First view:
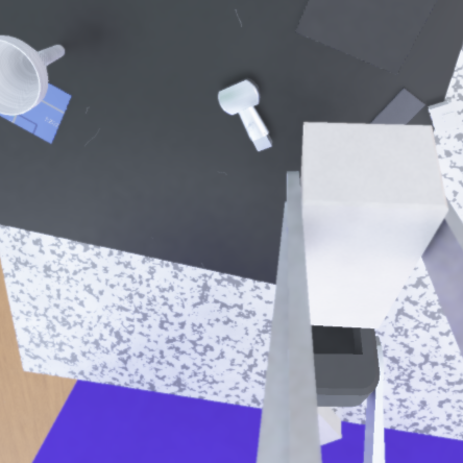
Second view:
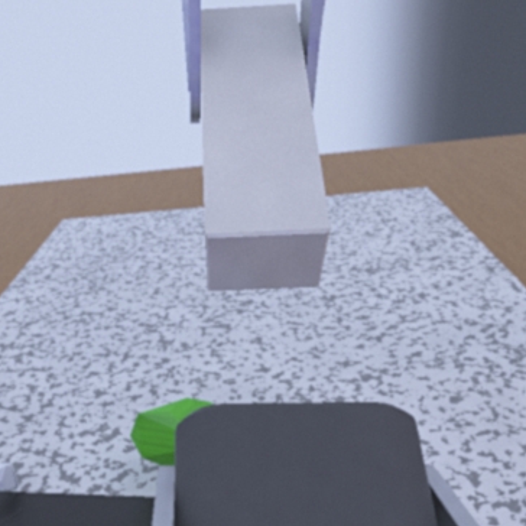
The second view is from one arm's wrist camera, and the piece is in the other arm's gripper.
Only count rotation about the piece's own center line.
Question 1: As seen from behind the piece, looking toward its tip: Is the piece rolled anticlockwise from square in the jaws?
no
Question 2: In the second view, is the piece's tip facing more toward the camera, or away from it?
toward
